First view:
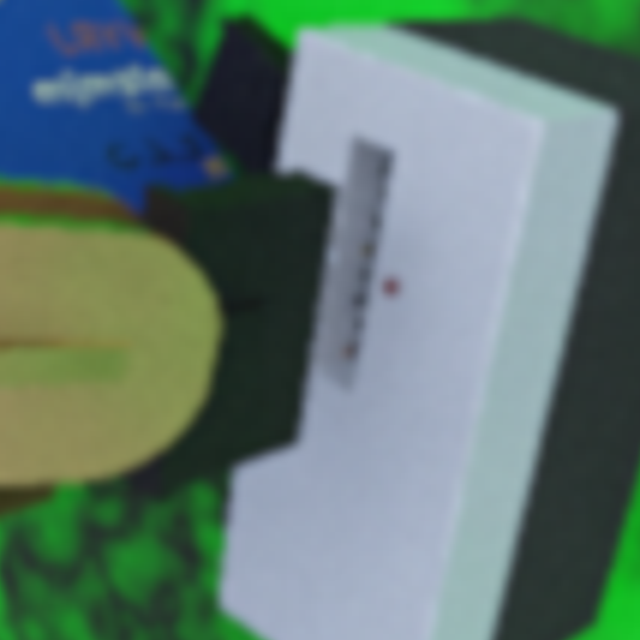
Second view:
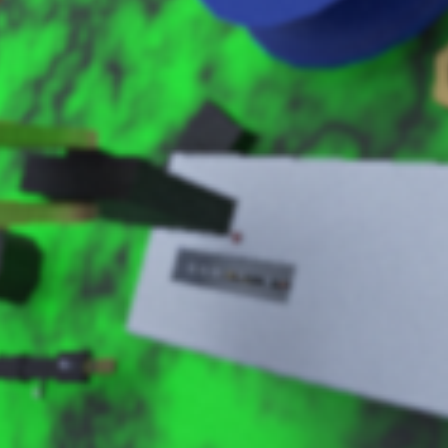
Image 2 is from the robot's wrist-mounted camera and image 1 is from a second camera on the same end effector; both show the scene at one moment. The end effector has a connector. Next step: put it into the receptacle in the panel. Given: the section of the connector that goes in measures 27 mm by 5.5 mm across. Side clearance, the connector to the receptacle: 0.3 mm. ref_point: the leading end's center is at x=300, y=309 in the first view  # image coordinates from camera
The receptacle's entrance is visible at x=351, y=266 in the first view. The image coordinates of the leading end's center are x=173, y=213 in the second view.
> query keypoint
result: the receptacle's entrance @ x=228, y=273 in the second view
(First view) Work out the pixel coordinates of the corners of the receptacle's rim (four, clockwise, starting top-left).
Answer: x=352, y=133, x=395, y=151, x=352, y=393, x=312, y=371
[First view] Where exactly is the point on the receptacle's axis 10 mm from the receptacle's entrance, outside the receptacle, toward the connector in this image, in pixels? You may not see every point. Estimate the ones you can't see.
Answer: x=284, y=282
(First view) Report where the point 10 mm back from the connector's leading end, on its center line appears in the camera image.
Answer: x=223, y=330
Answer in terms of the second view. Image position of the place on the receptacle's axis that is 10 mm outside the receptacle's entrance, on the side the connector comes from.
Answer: x=181, y=258
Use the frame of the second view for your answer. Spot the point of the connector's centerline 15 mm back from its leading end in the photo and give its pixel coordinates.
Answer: x=93, y=183
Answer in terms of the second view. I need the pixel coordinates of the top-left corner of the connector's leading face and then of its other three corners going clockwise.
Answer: x=125, y=191, x=240, y=200, x=230, y=238, x=116, y=224
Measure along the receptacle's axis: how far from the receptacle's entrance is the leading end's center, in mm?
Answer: 14 mm
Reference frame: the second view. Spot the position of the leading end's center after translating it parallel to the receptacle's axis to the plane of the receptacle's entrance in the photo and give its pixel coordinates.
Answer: x=236, y=236
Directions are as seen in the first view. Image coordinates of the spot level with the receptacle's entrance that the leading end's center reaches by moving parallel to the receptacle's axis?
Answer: x=393, y=284
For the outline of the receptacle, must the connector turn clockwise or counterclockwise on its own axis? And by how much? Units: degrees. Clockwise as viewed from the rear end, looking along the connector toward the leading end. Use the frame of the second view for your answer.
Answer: 0°
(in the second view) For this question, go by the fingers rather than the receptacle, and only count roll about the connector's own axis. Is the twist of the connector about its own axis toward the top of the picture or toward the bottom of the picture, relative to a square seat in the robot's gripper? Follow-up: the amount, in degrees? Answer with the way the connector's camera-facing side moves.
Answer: Down, 1°
